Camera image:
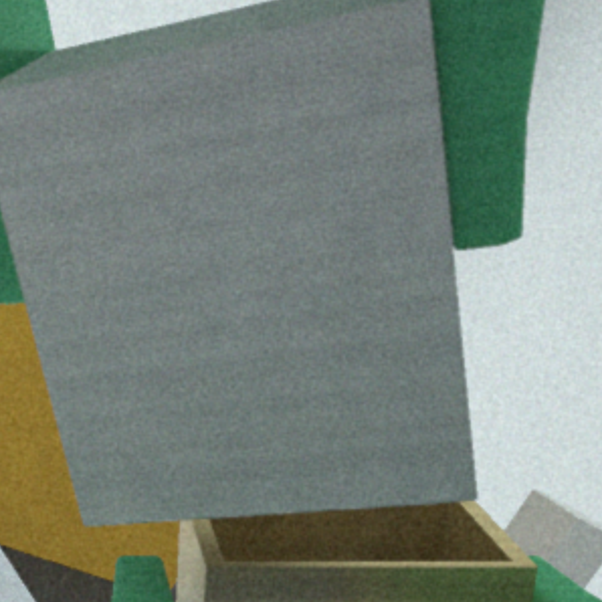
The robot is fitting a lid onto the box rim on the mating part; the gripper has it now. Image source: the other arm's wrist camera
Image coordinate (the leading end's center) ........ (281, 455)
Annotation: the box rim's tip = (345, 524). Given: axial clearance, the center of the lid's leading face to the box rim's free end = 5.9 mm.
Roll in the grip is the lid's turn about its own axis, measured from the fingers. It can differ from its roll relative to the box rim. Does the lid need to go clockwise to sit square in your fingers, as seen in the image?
Yes
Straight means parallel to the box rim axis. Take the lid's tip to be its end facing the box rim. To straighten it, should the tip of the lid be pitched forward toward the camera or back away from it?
The tip should be pitched forward toward the camera.
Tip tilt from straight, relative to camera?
8° away from the camera.
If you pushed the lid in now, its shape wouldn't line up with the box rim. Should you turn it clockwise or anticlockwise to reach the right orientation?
Turn it anticlockwise.
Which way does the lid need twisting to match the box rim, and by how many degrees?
Counterclockwise, 17°
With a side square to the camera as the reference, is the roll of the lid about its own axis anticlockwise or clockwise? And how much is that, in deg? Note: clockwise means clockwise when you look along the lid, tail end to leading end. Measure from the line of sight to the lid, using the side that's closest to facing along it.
Clockwise, 10 degrees
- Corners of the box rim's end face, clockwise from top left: (181, 488), (463, 488), (537, 567), (205, 567)
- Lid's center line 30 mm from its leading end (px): (217, 86)
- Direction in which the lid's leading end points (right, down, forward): [0.24, 0.89, 0.39]
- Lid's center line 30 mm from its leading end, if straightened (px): (311, 72)
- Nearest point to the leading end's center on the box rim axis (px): (351, 457)
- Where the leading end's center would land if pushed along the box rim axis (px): (276, 521)
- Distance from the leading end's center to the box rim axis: 6 mm
